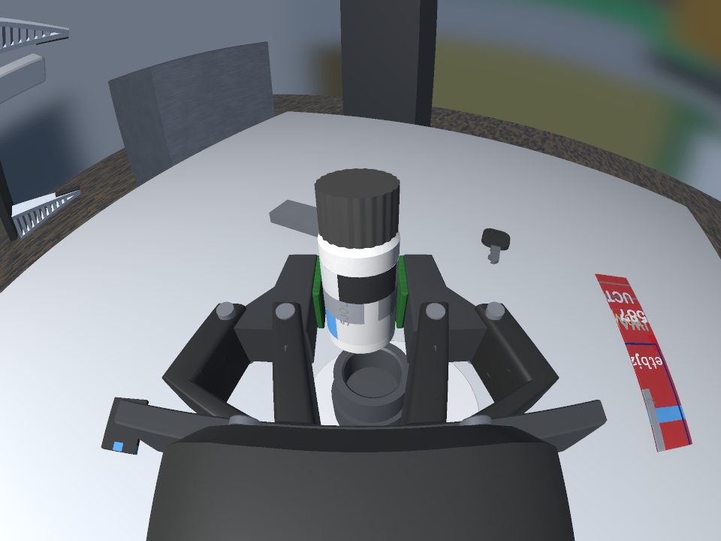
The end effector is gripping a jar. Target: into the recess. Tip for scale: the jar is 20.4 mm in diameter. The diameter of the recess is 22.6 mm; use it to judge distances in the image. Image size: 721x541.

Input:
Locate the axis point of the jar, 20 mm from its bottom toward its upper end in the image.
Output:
(360, 281)
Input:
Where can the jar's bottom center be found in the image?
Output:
(361, 332)
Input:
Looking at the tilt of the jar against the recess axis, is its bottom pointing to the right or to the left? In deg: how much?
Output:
1 degree right
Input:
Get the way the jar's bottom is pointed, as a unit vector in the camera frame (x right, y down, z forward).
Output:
[0.02, 0.81, 0.59]
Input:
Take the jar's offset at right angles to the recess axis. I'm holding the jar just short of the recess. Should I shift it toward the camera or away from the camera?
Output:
I should shift it away from the camera.
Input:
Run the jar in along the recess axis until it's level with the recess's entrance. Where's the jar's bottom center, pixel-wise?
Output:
(362, 380)
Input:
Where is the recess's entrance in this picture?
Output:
(372, 370)
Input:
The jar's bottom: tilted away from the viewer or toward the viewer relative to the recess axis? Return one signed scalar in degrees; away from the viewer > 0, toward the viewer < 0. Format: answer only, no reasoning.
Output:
-5
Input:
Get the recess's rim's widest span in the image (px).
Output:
58
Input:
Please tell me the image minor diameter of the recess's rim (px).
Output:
49
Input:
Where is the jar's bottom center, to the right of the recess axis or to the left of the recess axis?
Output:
Left
